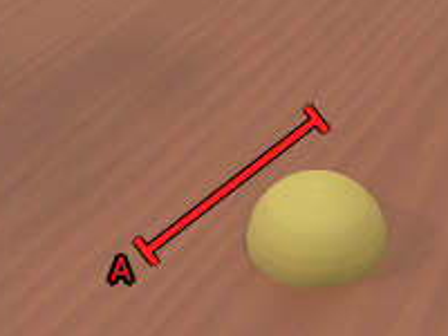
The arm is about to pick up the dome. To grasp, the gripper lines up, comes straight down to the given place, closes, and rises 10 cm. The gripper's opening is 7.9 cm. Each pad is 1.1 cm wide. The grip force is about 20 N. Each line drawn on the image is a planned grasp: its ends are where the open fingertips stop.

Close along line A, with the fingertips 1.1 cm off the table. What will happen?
The fingers miss it, and close on air.
